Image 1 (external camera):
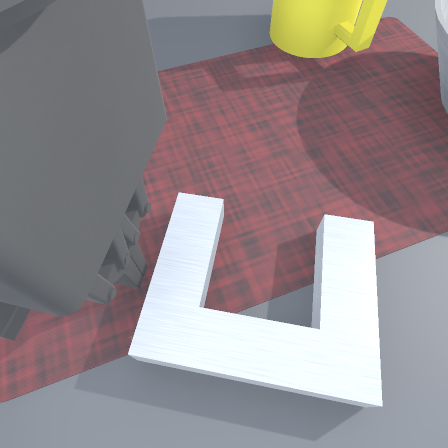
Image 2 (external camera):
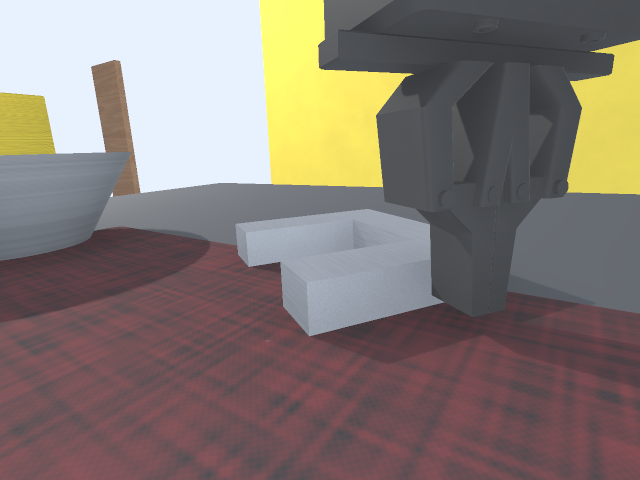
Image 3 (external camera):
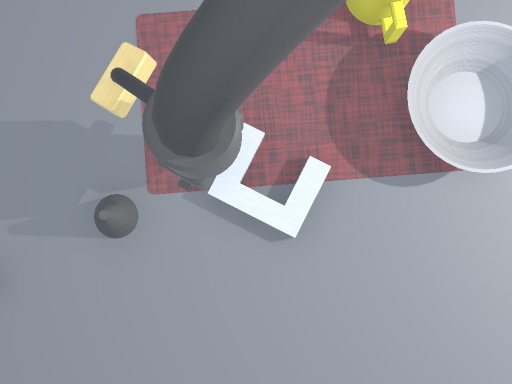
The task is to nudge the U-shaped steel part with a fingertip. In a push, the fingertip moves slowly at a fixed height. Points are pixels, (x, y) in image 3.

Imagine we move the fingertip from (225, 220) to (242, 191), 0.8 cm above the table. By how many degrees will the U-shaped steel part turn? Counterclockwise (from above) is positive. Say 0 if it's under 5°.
-11
